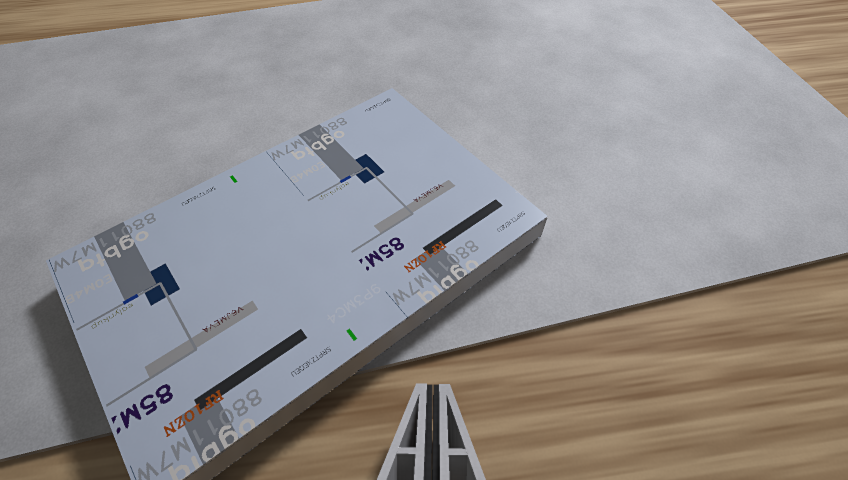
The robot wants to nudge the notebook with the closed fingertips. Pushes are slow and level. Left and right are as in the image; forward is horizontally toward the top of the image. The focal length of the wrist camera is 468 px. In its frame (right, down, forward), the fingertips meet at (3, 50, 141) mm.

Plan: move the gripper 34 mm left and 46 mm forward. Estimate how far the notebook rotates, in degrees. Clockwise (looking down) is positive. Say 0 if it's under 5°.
0
